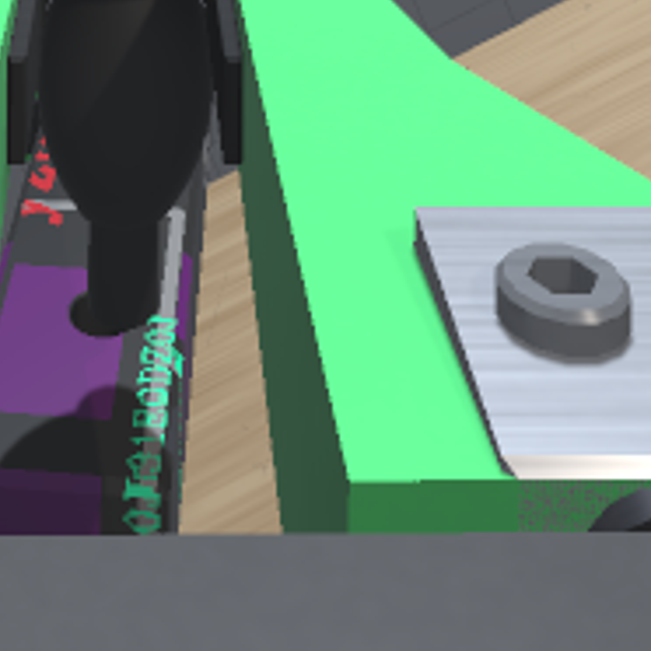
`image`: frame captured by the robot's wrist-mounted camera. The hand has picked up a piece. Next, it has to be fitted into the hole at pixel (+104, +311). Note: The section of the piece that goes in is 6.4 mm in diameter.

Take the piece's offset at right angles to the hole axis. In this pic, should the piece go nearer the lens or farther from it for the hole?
Farther
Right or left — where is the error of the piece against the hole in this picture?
Right
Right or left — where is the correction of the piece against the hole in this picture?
Left
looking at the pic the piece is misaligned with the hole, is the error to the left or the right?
to the right
